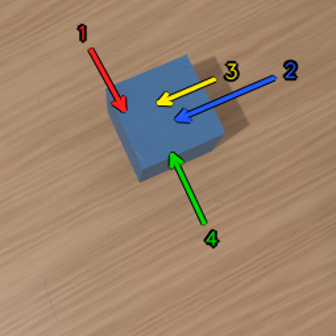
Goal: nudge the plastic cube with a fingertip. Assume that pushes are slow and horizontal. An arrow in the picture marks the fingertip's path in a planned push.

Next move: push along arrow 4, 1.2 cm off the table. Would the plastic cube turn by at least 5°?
No.
